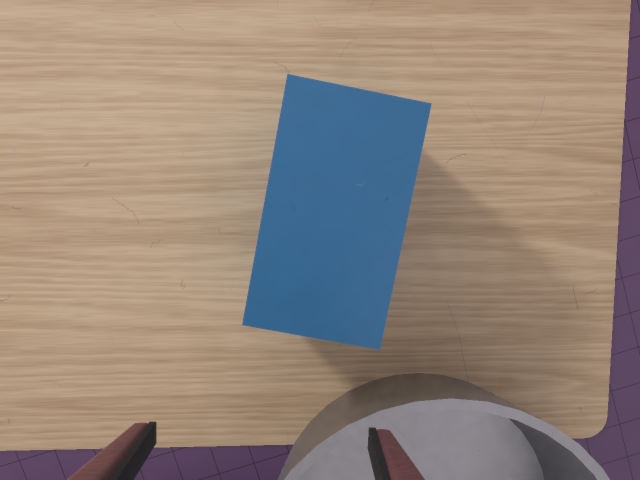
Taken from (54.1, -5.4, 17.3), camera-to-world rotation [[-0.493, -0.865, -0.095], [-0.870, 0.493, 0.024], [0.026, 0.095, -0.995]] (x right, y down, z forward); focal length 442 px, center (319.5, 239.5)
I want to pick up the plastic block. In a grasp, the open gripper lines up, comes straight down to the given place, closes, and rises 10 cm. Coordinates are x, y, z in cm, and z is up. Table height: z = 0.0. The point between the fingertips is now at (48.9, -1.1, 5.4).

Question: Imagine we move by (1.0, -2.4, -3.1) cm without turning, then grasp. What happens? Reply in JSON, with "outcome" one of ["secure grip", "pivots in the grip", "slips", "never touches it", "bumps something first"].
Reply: {"outcome": "slips"}

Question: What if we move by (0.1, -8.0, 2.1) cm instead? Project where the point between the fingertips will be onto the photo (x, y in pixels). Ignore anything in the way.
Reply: (553, 312)

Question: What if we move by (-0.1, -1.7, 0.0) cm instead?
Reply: (318, 409)

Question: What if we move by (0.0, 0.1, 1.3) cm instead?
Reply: (254, 465)
